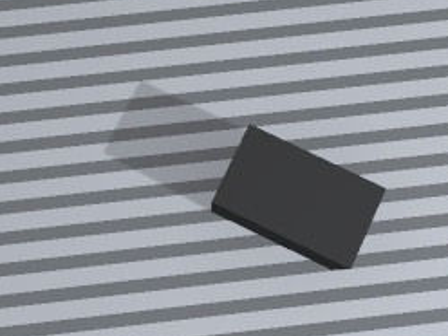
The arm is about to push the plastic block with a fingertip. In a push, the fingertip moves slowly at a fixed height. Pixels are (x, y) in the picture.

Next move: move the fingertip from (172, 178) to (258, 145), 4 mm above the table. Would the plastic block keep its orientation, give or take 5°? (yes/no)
no
